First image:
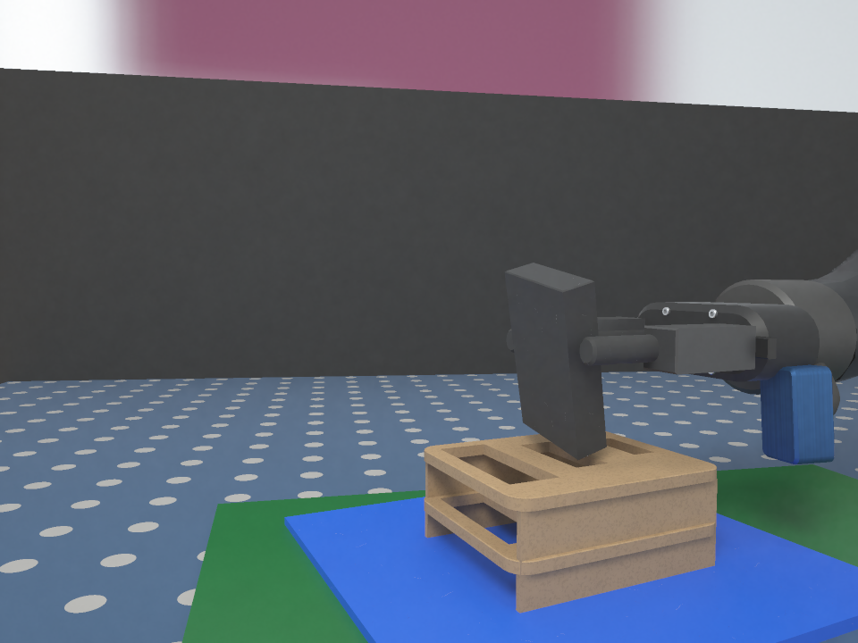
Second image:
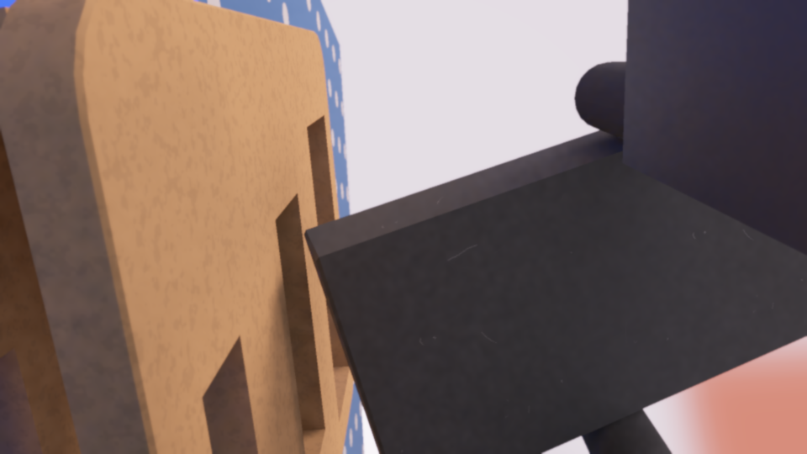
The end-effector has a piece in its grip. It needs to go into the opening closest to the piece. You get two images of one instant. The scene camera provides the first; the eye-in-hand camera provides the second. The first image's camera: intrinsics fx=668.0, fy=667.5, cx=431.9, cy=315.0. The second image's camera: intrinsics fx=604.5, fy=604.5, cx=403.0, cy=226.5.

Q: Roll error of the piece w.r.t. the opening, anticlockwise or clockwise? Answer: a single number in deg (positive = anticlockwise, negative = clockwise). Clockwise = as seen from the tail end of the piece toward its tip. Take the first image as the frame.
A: 0
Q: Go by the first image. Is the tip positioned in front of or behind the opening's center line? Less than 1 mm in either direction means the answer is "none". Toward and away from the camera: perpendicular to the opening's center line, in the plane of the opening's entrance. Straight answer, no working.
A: Behind
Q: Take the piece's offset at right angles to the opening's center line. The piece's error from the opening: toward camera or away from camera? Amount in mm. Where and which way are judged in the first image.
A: Away from camera, 5.9 mm.
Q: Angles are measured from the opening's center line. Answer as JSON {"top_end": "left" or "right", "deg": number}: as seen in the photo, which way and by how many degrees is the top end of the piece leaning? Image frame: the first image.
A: {"top_end": "left", "deg": 6}
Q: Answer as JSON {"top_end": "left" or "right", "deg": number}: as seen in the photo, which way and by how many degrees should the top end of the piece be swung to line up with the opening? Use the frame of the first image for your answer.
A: {"top_end": "right", "deg": 6}
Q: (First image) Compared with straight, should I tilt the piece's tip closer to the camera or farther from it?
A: Closer to the camera.
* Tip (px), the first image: (562, 435)
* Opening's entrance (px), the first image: (561, 453)
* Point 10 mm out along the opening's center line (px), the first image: (561, 434)
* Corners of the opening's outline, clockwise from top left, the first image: (520, 445), (549, 441), (607, 463), (576, 467)
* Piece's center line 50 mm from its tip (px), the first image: (554, 350)
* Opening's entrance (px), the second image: (304, 340)
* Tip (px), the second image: (351, 371)
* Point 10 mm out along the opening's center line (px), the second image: (359, 337)
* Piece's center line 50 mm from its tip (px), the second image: (600, 273)
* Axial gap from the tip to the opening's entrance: 8.5 mm
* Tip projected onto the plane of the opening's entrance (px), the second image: (303, 373)
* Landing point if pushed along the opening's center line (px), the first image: (562, 451)
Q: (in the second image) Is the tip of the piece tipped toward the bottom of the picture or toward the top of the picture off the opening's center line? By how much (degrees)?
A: Down, 18°
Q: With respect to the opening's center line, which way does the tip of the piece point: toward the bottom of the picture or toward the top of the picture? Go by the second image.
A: Down
